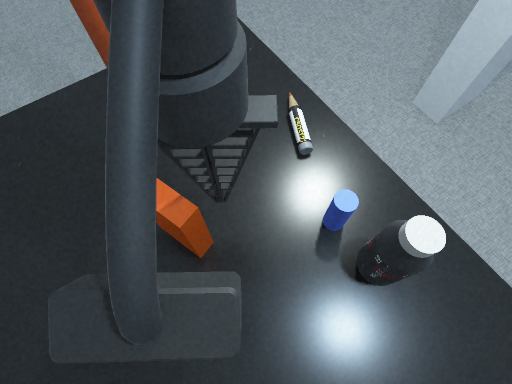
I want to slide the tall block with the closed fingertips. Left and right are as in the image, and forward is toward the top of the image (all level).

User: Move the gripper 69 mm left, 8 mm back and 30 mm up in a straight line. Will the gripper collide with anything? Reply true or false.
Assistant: true
